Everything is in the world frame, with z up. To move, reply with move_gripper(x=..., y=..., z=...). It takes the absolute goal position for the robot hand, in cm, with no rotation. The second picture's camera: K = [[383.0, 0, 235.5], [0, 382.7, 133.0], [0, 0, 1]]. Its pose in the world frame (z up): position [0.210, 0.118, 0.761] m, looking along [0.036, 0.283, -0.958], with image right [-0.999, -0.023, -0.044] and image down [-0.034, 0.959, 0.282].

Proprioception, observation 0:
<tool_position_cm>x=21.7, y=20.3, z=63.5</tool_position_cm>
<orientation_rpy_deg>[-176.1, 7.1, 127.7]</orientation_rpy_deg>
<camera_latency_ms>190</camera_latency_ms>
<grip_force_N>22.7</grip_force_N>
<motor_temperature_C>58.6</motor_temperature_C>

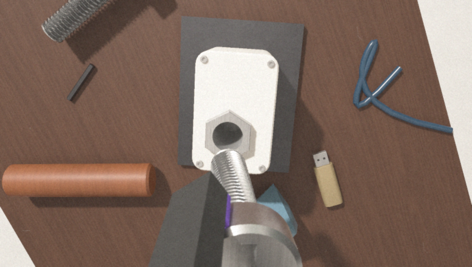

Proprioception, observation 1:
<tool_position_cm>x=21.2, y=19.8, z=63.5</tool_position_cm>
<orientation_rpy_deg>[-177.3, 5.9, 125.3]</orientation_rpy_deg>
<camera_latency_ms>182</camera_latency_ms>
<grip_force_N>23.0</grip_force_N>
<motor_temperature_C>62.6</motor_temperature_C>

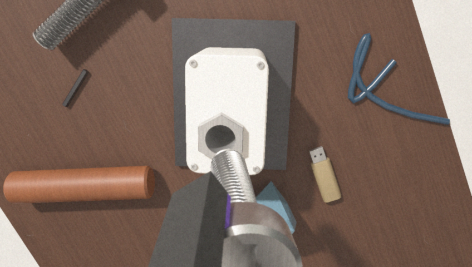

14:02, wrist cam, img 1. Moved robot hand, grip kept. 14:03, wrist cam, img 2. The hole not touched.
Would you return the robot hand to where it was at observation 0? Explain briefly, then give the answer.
Now at x=21.2, y=19.8, z=63.5
Move by x=0.5, y=0.5, z=0.0
x: 21.2 + 0.5 = 21.7
y: 19.8 + 0.5 = 20.3
z: 63.5 + 0.0 = 63.5
Answer: move_gripper(x=21.7, y=20.3, z=63.5)
